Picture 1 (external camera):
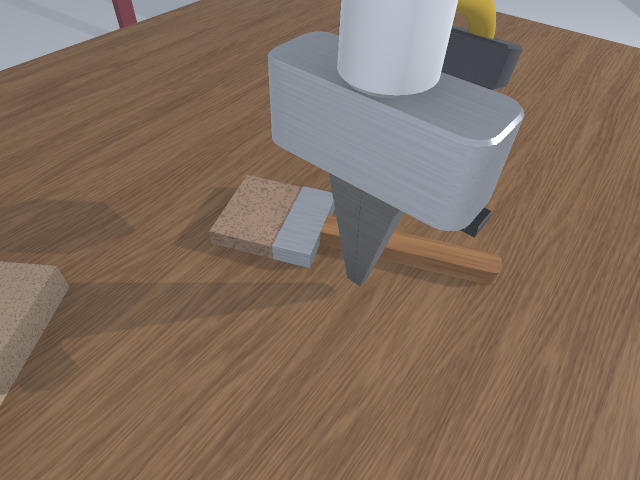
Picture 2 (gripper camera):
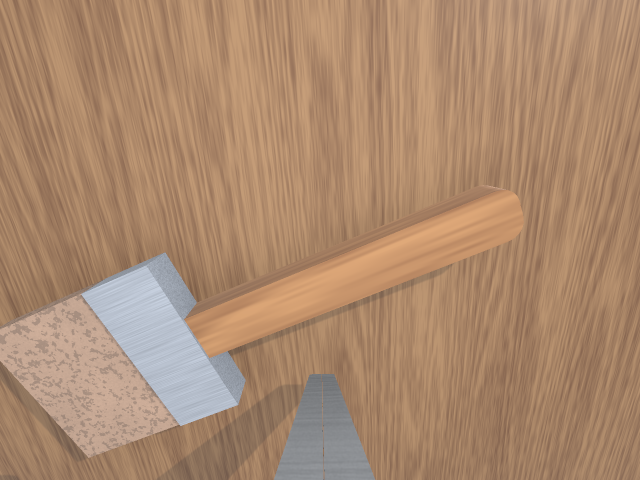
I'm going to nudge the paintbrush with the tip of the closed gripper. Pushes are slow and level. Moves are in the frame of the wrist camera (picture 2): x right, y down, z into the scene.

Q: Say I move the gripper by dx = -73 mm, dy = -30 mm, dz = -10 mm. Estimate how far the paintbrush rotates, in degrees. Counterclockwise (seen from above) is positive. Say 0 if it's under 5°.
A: 0

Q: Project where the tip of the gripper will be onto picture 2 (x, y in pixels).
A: (121, 310)

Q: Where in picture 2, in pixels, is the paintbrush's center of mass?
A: (198, 331)

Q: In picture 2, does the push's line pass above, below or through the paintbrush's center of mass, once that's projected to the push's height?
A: Through it

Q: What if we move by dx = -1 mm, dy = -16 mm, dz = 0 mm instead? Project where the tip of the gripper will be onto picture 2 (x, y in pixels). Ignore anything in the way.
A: (320, 340)
